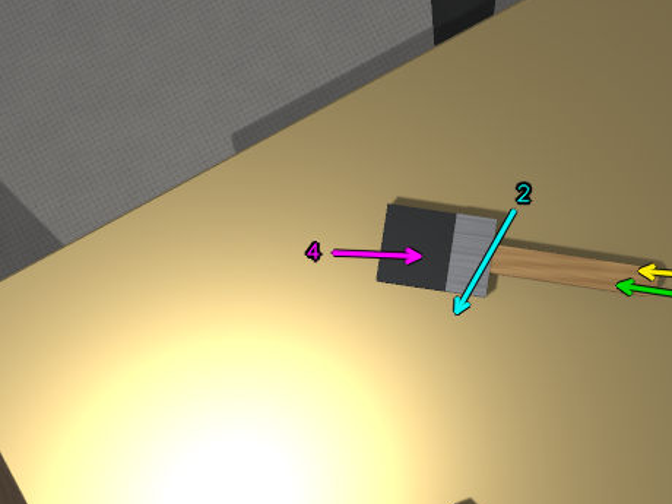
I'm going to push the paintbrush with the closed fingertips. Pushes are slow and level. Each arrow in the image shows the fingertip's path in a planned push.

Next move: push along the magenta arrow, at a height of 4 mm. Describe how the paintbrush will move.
It slides along with almost no turn.
